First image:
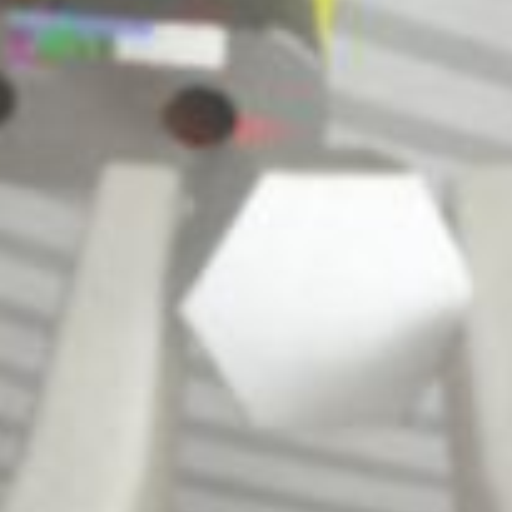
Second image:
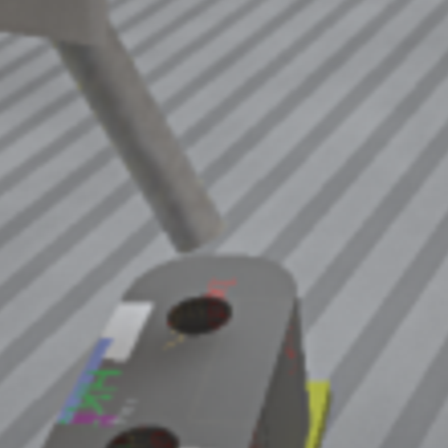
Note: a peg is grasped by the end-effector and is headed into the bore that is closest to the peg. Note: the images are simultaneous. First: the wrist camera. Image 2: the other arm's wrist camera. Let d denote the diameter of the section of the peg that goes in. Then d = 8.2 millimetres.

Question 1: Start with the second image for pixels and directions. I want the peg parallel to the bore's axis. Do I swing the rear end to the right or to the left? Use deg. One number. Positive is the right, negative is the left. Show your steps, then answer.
Tip at [202, 239]
20 mm back along its center line: [128, 114]
If it were straight, that would be at [179, 109]
The difference has a component of 51.6 px to the left
At about 7.5 px/mm, that's 51.6 / 7.5 = 6.9 mm
Its rear end leans asin(6.9 / 20) = 20° that way, so its tip points to the right
=> +20

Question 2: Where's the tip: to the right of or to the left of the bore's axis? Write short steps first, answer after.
Tip at [202, 239], bore at [199, 315]
Gap along the axis ≈ 11.5 mm
Pushed straight in, it lands at [213, 304]
Its miss has a component of 15.4 px to the right
Scale that way ≈ 6.7 px/mm
Offset = 15.4 / 6.7 = 2.3 mm
=> Right

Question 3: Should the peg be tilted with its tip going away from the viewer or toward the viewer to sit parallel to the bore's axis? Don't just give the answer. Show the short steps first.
If it were straight, the peg would be seen about 59° from end-on
It's seen about 78° from end-on
Its rear end leans 78 - 59 = 19° away from the viewer, so its tip points toward the viewer
=> Away

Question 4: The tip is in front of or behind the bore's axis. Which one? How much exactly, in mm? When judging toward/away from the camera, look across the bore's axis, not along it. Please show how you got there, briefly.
The second image: tip at [202, 239], bore at [199, 315]
The first image: tip at [217, 177], bore at [200, 117]
Let g be the gap along the axis, d the offset away from the second image's camera, and s the offset to the right in the second image
s ≈ 2.3 mm
In the second image it looks 10.6 mm out along the axis: 0.82 g + 0.57 d - 0.01 s = 10.6
In the first image it looks 2.8 mm across the axis (right is positive): 0.93 d + 0.37 s = 2.8
Solving: g = 11.5 mm, d = 2.1 mm
=> 2.1 mm behind
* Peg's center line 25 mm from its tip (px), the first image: [254, 217]
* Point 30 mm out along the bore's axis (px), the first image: [187, 259]
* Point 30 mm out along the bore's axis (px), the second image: [165, 129]
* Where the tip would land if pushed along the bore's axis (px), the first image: [220, 128]

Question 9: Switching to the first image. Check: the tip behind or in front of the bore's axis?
Behind
